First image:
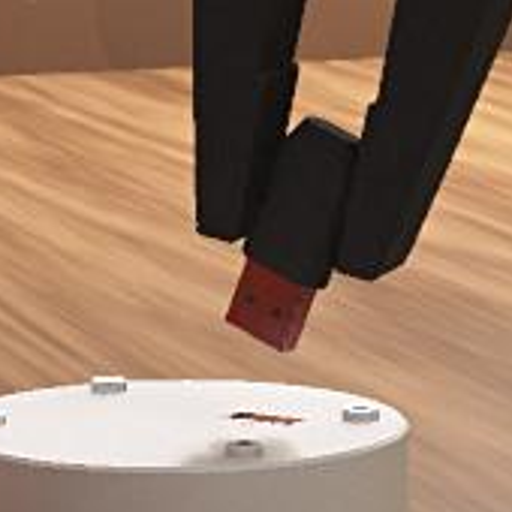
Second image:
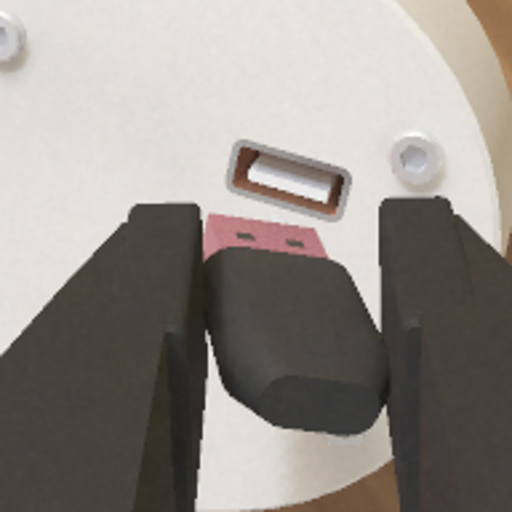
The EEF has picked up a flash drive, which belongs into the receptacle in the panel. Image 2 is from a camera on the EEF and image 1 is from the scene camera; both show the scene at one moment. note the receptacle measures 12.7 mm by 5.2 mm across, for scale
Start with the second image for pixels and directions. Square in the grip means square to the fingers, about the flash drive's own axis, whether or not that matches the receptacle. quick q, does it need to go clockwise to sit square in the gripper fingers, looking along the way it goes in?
no
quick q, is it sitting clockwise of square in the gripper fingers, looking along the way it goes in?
yes
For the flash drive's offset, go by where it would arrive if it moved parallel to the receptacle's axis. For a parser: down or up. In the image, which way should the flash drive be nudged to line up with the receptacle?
up
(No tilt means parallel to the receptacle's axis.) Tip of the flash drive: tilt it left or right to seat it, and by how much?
Right by 21.7°
